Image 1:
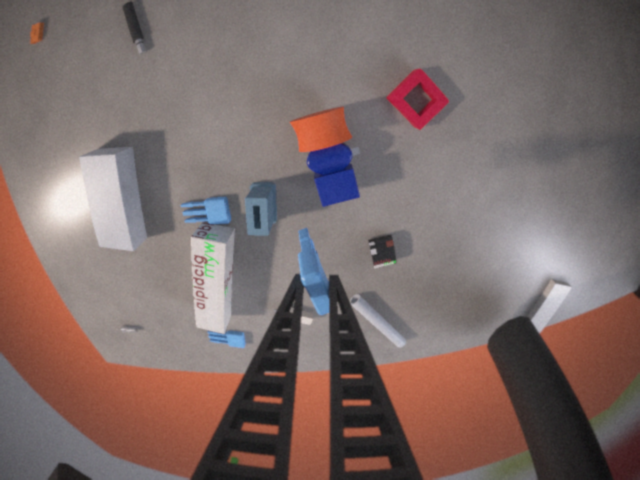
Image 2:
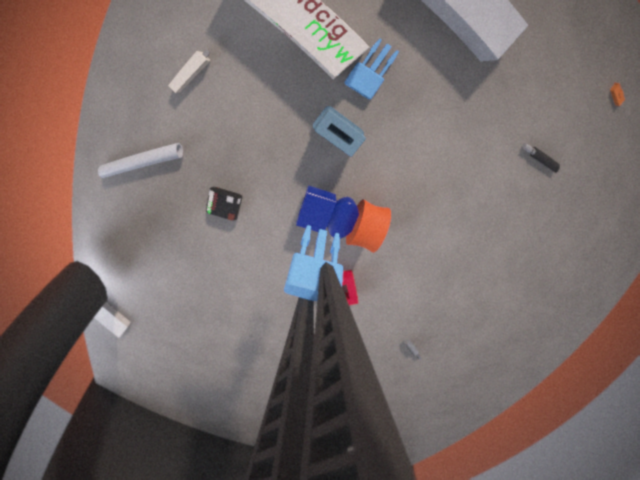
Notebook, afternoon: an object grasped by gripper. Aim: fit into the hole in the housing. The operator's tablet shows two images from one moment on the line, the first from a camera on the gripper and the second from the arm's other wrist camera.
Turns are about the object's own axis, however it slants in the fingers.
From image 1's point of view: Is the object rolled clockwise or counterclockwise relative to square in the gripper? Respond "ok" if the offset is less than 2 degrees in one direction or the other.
counterclockwise
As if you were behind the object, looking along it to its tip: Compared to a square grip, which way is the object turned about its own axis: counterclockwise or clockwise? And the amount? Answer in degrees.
counterclockwise, 20.9 degrees
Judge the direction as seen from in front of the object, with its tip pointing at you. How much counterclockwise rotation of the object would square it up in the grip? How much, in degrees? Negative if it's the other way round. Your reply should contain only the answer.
20.9
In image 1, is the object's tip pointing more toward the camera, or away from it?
away
